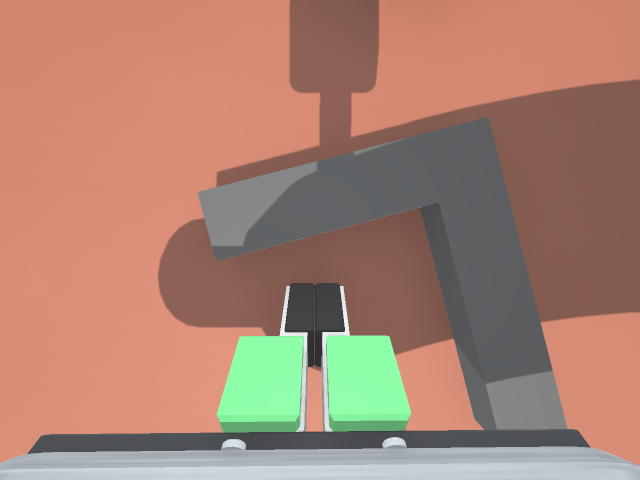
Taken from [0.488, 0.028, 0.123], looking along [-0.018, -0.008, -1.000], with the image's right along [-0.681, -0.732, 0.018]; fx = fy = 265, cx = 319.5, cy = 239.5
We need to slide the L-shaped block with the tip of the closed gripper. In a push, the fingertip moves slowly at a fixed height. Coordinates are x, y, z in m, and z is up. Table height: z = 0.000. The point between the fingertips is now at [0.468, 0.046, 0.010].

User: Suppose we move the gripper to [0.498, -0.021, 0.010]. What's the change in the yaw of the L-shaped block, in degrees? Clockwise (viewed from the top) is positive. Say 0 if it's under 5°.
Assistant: 30

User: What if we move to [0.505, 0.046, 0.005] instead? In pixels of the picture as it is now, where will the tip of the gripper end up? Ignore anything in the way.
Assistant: [258, 238]

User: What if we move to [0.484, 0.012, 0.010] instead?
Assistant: [348, 219]
